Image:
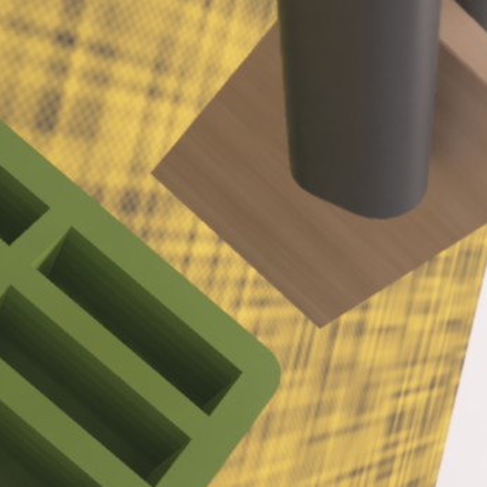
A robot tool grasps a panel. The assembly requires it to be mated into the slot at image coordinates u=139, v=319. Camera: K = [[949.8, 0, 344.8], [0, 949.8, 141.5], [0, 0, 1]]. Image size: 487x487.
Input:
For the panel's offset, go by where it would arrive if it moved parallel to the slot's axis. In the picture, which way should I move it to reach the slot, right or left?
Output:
left
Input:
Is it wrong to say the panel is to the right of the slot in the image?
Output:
No
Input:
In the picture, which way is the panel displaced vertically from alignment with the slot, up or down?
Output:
Up
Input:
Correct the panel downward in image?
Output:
Yes
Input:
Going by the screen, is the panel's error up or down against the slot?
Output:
The error is up on the screen.
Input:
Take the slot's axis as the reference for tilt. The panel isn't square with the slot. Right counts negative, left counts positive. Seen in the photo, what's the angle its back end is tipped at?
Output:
-6°
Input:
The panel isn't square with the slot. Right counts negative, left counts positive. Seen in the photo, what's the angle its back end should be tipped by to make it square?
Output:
6°
